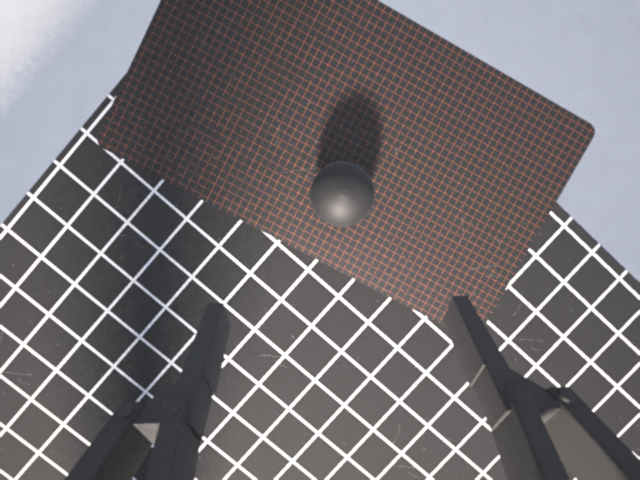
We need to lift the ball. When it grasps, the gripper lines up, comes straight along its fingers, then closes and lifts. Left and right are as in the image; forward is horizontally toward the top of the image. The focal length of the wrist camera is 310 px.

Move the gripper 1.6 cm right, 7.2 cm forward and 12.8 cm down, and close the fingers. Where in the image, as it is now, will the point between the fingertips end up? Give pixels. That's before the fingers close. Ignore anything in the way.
(345, 182)

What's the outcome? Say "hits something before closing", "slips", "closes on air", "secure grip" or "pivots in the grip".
closes on air

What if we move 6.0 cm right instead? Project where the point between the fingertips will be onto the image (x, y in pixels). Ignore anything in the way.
(468, 310)

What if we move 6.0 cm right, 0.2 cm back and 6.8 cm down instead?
(419, 283)

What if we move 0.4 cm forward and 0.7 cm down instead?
(336, 298)
